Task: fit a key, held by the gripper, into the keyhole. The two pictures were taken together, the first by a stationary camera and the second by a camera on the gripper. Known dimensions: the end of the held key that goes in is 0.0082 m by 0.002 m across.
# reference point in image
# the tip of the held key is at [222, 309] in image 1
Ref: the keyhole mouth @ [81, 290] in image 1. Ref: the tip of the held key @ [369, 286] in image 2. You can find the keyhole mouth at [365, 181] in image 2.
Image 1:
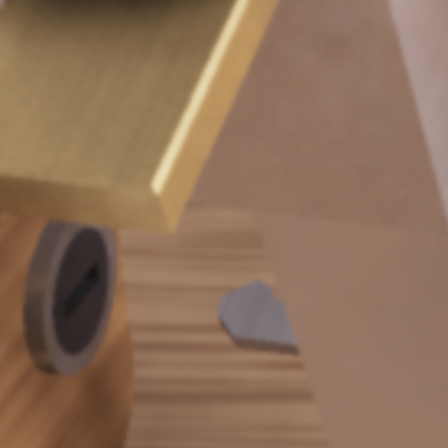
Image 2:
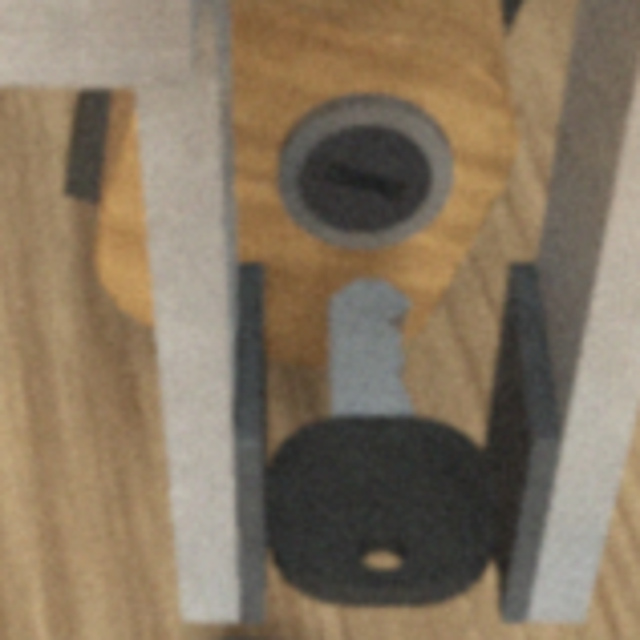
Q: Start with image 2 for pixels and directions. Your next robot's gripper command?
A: Turn the key 18.8° clockwise, as seen from its tail end. Then push it straight in.
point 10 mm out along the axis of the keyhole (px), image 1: [165, 301]
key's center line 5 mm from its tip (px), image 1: [265, 314]
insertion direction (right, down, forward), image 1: [-0.96, -0.09, 0.26]
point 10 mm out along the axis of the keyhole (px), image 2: [368, 243]
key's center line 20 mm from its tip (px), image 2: [376, 433]
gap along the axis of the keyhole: 16.7 mm
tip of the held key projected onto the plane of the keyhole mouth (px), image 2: [364, 180]
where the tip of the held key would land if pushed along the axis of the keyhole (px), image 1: [80, 290]
